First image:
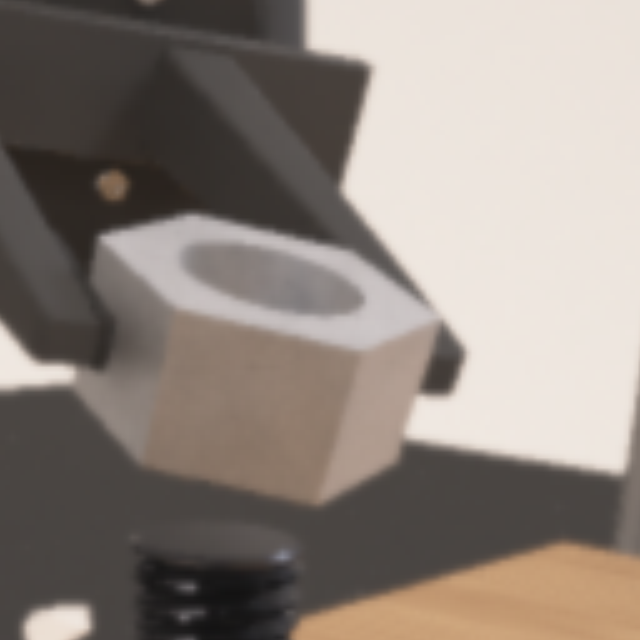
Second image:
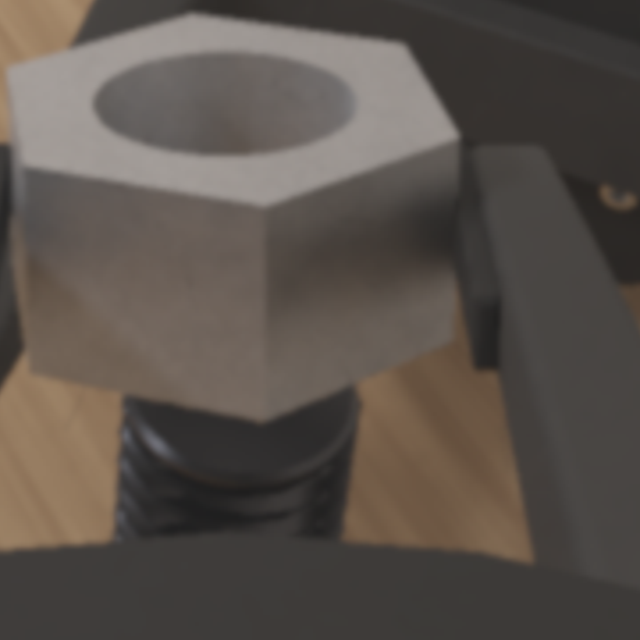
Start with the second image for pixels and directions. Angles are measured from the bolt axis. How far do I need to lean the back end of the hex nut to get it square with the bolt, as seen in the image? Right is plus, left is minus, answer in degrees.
5°

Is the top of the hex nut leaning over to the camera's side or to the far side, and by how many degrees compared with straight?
To the far side, 17 degrees.

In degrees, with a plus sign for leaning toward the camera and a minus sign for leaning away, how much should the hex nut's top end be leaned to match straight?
+17°

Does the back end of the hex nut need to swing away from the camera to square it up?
No

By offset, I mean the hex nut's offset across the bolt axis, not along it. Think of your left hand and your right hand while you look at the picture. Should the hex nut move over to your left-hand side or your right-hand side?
It should move over to the right-hand side.

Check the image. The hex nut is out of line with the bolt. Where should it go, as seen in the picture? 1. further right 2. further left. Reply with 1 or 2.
1

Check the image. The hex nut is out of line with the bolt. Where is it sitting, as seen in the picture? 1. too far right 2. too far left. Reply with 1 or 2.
2

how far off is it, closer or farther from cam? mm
closer, 2.6 mm

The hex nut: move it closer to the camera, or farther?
Farther
